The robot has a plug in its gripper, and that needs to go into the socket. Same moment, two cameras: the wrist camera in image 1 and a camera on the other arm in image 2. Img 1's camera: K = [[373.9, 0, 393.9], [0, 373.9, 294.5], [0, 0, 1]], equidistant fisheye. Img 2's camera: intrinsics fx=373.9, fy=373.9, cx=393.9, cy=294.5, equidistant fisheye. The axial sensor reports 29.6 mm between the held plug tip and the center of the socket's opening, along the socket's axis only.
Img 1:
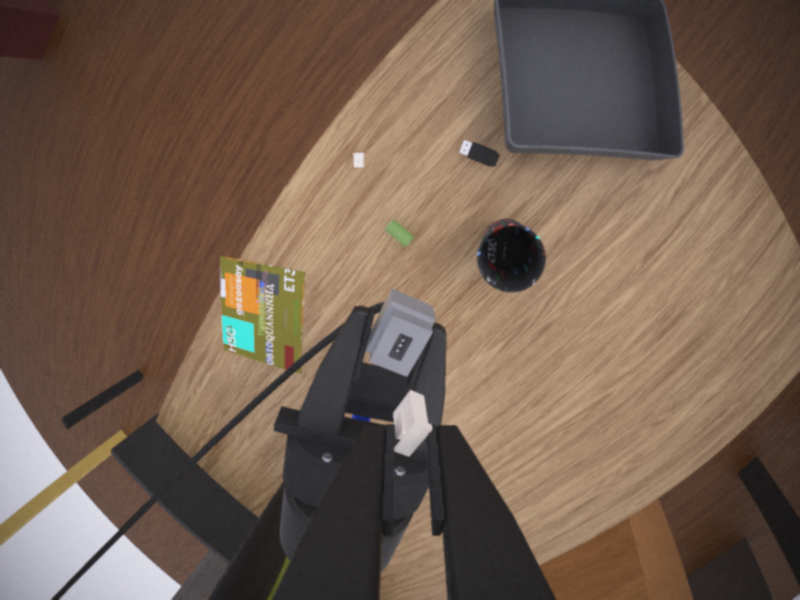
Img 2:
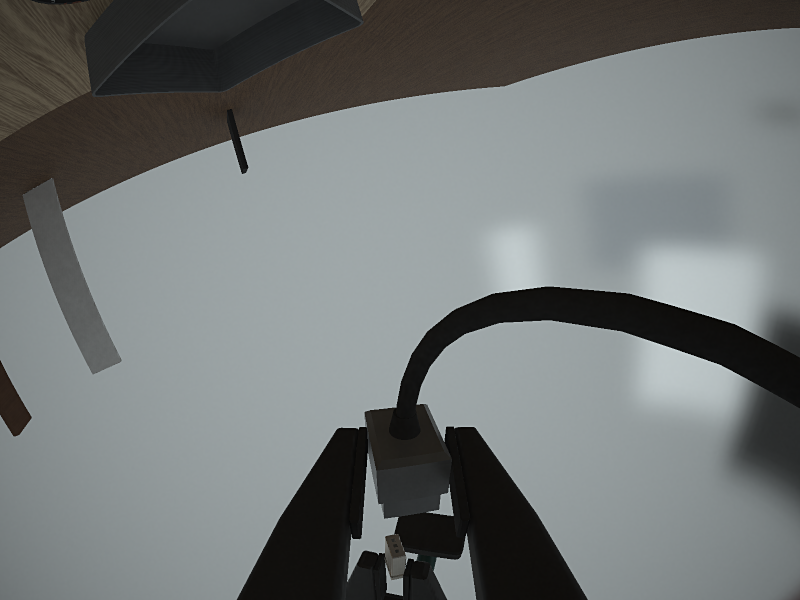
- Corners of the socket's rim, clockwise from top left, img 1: [400, 332], [413, 338], [400, 361], [387, 356]
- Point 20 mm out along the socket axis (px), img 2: [403, 524]
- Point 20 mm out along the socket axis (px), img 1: [400, 378]
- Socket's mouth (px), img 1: [400, 347]
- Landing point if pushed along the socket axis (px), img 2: [394, 494]
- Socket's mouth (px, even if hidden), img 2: [404, 488]
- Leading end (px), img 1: [408, 404]
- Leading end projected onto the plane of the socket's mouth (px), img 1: [406, 355]
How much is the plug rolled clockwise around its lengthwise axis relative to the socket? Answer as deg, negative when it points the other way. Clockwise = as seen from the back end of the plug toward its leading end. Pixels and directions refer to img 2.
5
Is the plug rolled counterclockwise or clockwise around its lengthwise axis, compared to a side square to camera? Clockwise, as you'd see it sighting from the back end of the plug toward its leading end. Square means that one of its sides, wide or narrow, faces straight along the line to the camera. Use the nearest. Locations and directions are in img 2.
Clockwise
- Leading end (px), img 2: [395, 545]
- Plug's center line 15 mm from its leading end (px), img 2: [394, 565]
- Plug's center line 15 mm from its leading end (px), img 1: [411, 438]
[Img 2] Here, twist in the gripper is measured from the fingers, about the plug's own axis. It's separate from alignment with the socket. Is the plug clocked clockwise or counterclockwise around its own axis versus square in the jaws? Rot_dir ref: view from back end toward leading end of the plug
Clockwise
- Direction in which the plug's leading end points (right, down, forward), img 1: [-0.03, -0.38, 0.92]
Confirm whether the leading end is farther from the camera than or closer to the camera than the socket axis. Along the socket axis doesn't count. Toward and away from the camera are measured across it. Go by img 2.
Closer
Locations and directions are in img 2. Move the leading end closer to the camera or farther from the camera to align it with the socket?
Farther
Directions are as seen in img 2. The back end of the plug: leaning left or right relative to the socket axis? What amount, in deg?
Left, 2°
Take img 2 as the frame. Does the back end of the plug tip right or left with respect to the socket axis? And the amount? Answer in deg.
Left, 2°
